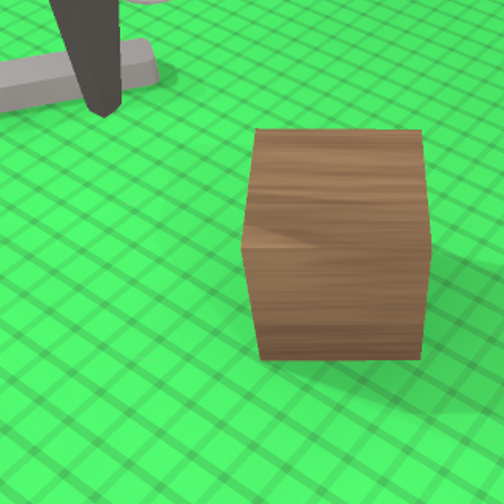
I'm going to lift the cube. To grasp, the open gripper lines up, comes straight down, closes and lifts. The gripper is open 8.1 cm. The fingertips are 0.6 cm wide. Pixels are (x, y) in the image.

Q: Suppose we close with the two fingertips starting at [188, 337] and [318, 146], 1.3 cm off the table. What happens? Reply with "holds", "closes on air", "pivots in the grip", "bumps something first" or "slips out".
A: slips out
